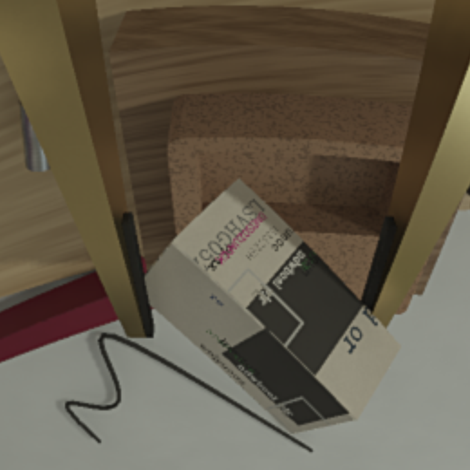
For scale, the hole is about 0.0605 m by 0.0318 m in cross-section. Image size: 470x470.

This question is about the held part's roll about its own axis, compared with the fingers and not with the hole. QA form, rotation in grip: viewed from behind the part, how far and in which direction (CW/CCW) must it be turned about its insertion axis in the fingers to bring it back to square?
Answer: 32° CCW
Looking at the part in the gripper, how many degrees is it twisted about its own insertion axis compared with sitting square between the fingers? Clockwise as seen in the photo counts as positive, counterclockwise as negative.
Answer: 32°
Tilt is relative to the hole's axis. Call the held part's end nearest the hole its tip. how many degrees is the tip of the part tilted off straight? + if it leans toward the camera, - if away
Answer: -6°
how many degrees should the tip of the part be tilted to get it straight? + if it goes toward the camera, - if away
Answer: +6°
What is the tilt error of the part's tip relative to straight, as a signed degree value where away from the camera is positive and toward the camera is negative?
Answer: +6°
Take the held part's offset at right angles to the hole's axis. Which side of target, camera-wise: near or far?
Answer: Near.
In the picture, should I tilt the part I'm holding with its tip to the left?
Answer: Yes
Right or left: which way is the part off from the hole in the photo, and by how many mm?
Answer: Left, 3.6 mm
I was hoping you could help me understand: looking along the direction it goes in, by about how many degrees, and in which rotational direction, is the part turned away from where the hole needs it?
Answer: 32° clockwise
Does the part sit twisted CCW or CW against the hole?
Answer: It sits twisted 32° CW.
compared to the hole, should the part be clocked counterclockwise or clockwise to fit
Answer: counterclockwise
